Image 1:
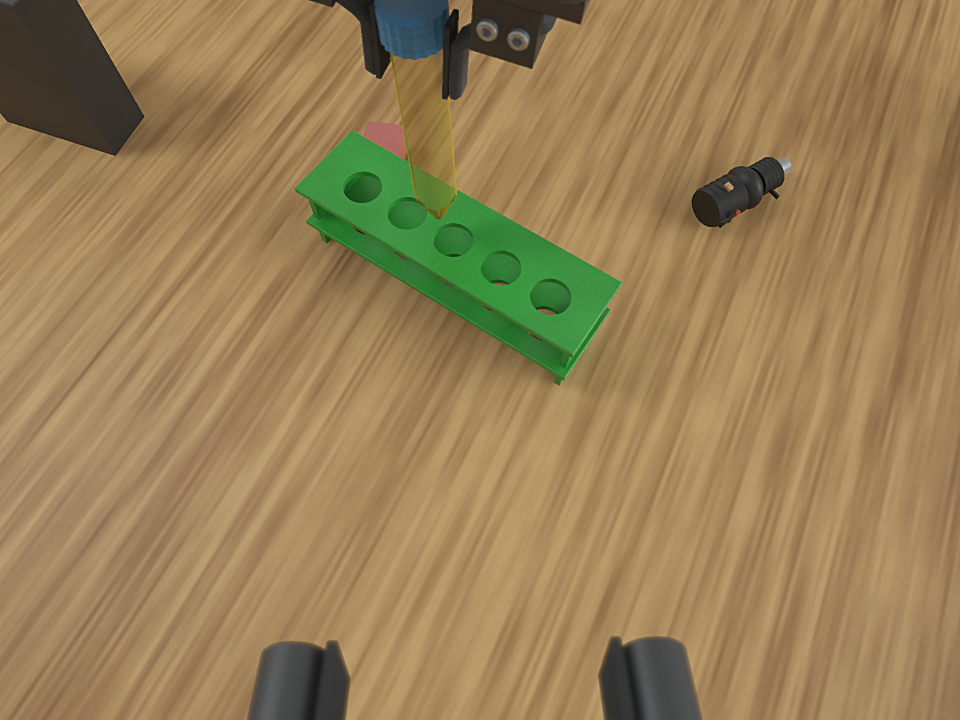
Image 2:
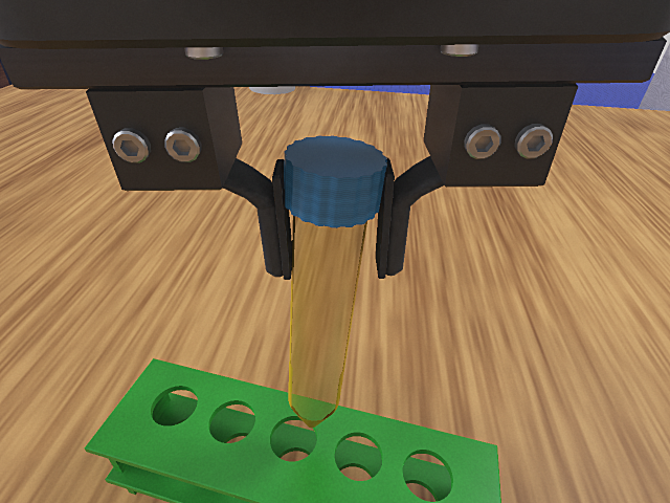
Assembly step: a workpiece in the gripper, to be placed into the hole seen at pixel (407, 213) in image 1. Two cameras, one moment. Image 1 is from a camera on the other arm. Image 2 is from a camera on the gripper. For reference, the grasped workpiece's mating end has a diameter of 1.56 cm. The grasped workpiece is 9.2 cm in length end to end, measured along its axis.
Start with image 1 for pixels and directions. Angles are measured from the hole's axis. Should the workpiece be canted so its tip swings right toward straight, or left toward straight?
Left
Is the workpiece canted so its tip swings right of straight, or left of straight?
Right
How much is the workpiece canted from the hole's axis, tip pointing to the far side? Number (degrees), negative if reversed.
-1
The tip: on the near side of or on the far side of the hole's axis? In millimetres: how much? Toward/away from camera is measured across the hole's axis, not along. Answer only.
near side, 11 mm
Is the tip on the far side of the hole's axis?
no
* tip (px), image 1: (438, 215)
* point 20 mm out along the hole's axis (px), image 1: (403, 181)
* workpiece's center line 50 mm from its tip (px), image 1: (426, 119)
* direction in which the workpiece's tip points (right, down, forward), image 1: [0.02, 0.42, 0.91]
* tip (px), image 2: (311, 422)
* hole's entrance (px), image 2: (358, 455)
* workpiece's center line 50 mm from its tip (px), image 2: (321, 312)
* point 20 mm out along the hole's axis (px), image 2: (363, 422)
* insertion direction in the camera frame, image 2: [-0.04, 0.80, 0.60]
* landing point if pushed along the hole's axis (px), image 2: (311, 441)
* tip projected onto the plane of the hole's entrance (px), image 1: (439, 233)
